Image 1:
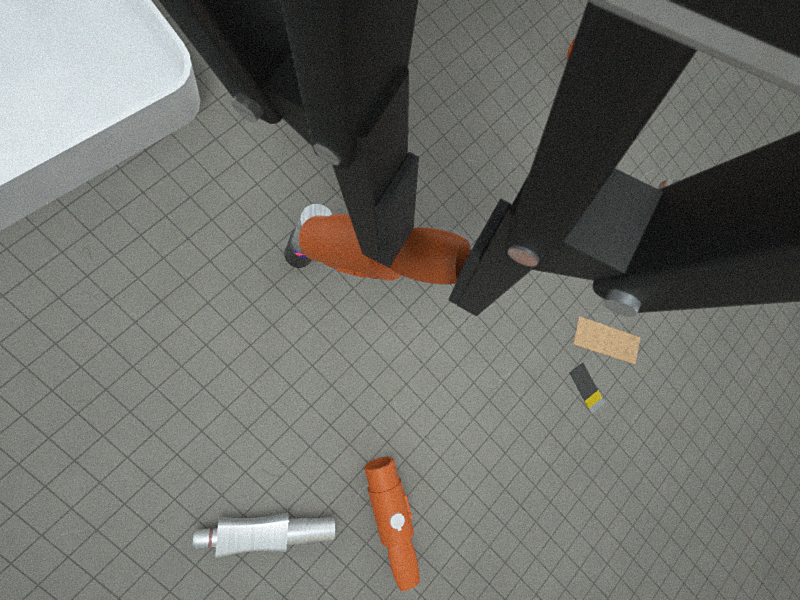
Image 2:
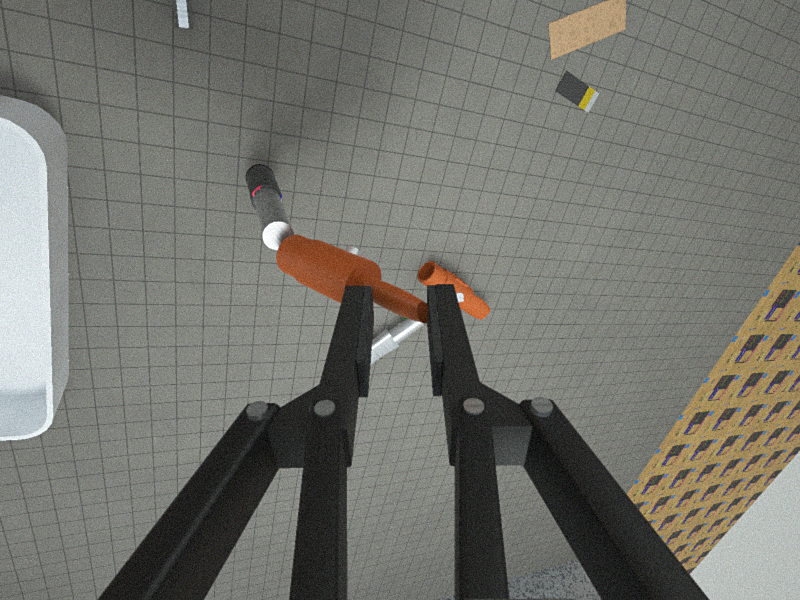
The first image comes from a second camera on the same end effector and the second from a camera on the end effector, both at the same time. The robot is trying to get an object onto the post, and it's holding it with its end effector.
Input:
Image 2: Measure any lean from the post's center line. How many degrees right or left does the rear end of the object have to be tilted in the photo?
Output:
29° left.
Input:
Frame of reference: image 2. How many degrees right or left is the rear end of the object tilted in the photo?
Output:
29° right.
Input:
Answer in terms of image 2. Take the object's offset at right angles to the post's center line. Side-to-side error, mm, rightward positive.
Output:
3.1 mm
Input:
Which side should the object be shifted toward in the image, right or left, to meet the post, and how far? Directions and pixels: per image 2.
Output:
Left, 3.1 mm
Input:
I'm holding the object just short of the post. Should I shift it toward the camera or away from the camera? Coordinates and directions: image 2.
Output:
I should shift it toward the camera.
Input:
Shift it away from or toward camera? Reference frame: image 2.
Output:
Toward
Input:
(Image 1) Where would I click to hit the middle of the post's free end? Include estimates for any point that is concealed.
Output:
[317, 219]
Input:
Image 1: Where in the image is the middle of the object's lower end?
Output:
[318, 238]
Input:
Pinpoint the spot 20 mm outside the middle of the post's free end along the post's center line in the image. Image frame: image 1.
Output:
[325, 205]
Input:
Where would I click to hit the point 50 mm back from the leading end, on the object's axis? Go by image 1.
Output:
[413, 253]
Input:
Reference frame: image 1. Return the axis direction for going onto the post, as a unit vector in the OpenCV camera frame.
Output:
[-0.30, 0.06, 0.95]
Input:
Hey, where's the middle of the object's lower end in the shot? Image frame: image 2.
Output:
[293, 254]
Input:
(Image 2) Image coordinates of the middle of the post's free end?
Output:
[278, 236]
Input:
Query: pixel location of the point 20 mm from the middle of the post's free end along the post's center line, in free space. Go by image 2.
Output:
[285, 257]
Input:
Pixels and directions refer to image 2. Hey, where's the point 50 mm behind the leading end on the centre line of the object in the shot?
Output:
[382, 294]
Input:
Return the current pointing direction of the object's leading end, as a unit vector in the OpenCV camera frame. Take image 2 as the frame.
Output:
[-0.75, -0.33, 0.57]
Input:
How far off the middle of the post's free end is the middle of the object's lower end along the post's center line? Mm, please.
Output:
4.7 mm
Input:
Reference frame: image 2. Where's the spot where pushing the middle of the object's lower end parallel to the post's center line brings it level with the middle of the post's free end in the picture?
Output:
[291, 249]
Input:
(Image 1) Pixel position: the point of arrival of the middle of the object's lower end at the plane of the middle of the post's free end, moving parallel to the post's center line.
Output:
[317, 240]
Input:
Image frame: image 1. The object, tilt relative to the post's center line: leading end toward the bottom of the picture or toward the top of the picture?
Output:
up
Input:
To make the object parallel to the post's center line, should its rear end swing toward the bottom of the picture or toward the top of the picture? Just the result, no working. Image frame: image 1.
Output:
up
